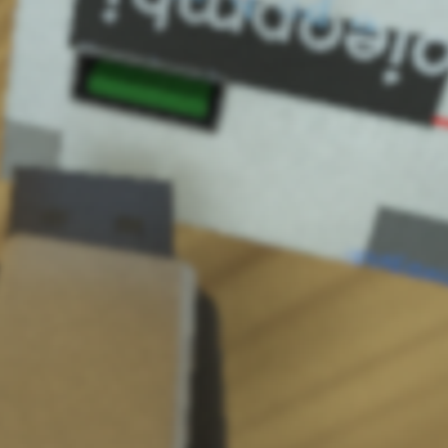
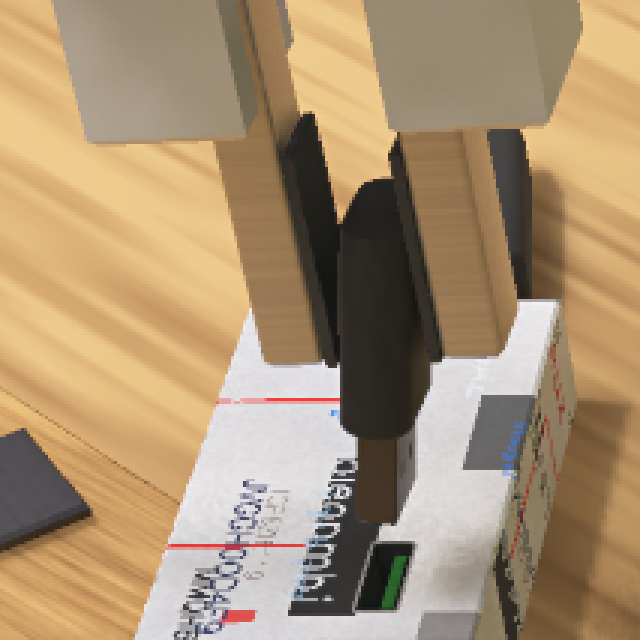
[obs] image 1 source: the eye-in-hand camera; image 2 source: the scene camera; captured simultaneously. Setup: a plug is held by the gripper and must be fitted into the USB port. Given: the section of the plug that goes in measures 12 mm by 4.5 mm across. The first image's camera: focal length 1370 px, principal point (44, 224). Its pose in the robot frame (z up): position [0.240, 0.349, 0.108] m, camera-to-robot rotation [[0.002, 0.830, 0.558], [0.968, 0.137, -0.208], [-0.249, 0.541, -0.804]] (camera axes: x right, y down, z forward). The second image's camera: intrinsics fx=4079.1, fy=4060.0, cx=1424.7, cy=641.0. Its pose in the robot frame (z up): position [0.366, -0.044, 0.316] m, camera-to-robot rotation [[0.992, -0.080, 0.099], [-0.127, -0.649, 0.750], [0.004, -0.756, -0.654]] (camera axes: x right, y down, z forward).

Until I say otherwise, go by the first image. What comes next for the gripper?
Swing the plug's tail end 13 degrees left and 4 degrees closer to the camera, pivoting on its leading end. Move the plug 1.0 mm right and 2.7 mm closer to the camera. Then guide it straight in.
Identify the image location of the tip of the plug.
(90, 192)
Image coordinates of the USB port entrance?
(147, 91)
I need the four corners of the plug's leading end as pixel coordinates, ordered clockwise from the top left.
(12, 161), (174, 177), (165, 222), (8, 207)
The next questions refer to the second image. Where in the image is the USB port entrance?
(384, 577)
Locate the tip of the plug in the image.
(386, 501)
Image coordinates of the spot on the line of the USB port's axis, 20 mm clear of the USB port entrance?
(356, 442)
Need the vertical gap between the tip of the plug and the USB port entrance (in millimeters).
12.6 mm
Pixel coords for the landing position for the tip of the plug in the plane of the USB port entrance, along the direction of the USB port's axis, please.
(403, 585)
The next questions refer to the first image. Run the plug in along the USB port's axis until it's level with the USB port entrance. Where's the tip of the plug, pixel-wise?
(124, 113)
